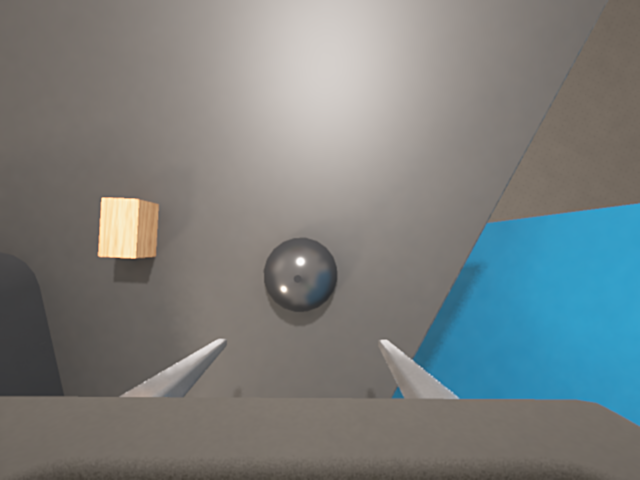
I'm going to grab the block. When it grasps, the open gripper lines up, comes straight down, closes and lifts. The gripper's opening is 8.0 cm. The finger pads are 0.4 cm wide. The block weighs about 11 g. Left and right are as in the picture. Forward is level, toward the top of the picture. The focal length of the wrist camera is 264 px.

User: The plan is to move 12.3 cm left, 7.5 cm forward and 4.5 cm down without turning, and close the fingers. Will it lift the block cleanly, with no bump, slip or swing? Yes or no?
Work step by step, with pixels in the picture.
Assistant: Open fingertips: (77, 211) and (190, 212)
Their height above the table: 0.3 cm
Way in: clear.
The fingers overlap it by 1.8 cm from their tips.
Width at the pads: 2.3 cm
Once gripped, the pads press on it head-on.
Weight: about 11 g
Center of mass: (130, 228), 1.2 cm horizontally from the middle of where it's gripped
The pads can hold that.
Answer: Yes

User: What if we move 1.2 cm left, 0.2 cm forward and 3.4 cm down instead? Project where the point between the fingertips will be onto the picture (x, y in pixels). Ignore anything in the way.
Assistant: (288, 319)

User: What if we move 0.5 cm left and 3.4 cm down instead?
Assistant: (299, 323)

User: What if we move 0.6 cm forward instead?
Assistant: (302, 331)

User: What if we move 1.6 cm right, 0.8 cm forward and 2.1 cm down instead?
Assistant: (331, 317)

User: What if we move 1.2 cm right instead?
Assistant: (325, 342)

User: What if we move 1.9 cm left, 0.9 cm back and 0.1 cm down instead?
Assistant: (267, 359)

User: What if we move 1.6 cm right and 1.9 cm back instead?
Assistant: (333, 379)
